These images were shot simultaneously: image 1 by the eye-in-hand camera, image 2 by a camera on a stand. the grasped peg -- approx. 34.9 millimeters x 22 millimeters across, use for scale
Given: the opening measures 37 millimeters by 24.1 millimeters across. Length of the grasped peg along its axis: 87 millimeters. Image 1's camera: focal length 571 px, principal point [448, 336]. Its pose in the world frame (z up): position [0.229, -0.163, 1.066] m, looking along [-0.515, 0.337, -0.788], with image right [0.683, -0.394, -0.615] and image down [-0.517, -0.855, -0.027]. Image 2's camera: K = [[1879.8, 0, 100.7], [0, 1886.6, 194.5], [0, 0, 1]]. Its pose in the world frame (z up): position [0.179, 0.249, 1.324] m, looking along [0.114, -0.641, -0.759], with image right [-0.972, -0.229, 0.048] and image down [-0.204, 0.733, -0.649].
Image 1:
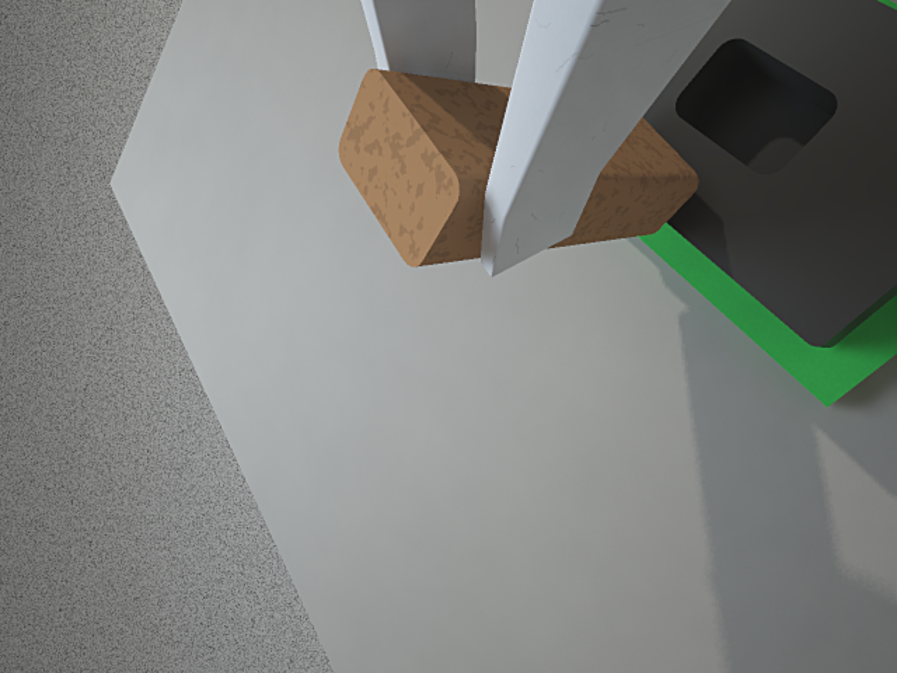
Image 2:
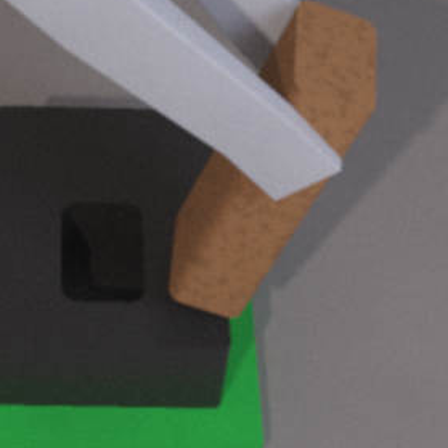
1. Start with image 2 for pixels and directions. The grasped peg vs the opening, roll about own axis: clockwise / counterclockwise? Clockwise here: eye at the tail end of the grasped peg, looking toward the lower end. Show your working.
Across its lower end, its midline runs from [172, 251] to [244, 274]
Matched to the opening, that would run from [172, 255] to [244, 270]
So it's rolled about 7° clockwise
So: clockwise
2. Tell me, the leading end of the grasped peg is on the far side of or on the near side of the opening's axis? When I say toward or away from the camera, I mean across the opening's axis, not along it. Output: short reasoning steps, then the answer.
Image 2: lower end at [208, 263], opening at [102, 251]
Image 1: lower end at [636, 169], opening at [749, 105]
Let g be the gap along the axis, d the offset away from image 2's camera, and s the offset to the right in image 2
s ≈ 30.8 mm
In image 2 it looks -1.0 mm out along the axis: 0.63 g + 0.78 d - 0.03 s = -1.0
In image 1 it looks 1.8 mm out along the axis: 0.4 g - 0.89 d - 0.22 s = 1.8
Solving: g = 7.6 mm, d = -6.2 mm
So: near side
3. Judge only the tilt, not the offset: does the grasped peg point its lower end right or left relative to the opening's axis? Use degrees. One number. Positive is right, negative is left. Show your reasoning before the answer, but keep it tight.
Lower end at [208, 263]
50 mm back along its center line: [278, 150]
If it were straight, that would be at [225, 145]
The difference has a component of 52.9 px right
At about 3.76 px/mm, that's 52.9 / 3.76 = 14.1 mm
Its tail end leans asin(14.1 / 50) = 16° that way, so its lower end points left
So: -16
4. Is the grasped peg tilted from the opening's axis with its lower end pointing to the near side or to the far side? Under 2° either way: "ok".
near side
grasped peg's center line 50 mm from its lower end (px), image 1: [521, 169]
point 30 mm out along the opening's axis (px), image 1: [723, 59]
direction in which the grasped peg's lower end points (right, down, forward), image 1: [0.74, -0.19, 0.64]
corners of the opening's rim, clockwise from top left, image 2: [61, 201], [142, 203], [145, 302], [61, 301]
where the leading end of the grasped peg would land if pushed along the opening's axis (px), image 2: [206, 279]
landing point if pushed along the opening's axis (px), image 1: [645, 176]
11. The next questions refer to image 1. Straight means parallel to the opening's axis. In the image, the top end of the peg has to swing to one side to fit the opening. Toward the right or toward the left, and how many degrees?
Toward the right, 11°
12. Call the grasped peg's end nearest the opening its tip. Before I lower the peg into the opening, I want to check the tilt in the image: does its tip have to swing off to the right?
No
